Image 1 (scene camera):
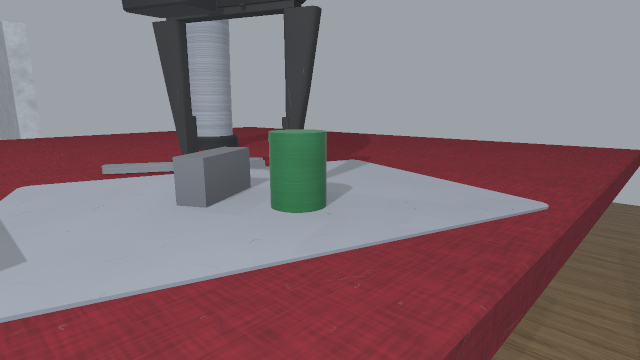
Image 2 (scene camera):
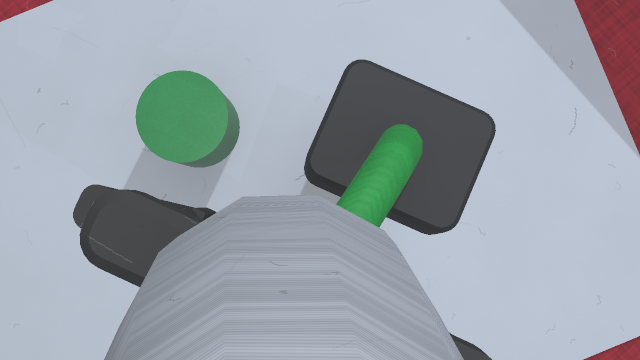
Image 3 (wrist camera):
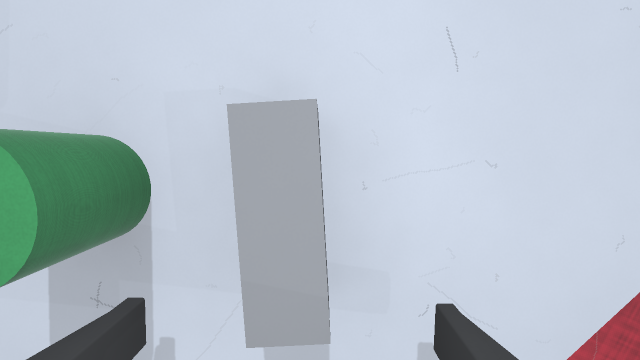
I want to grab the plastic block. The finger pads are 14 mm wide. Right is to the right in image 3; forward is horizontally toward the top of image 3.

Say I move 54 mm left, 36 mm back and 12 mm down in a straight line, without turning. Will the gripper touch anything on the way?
No
